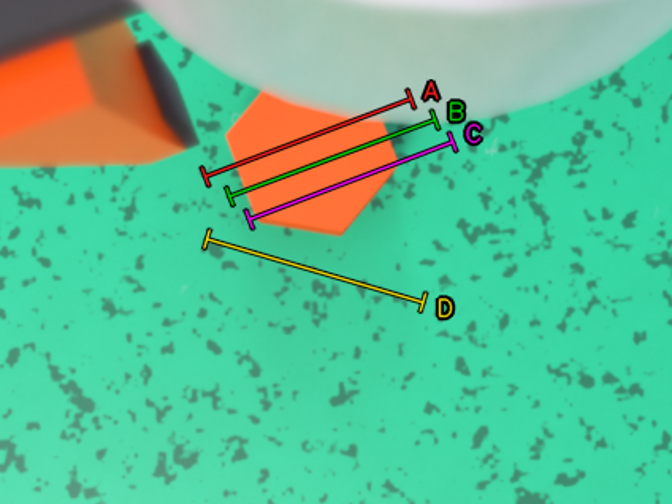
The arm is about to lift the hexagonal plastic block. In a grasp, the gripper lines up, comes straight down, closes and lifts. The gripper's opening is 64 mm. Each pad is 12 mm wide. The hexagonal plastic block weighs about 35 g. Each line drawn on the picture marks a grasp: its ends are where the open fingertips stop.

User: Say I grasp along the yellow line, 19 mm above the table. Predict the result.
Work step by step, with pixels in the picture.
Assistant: Open fingertips: (206, 239) and (422, 302)
Way in: clear.
Between the pads: nothing. They close 4 mm to the side of it.
Answer: The fingers miss it, and close on air.
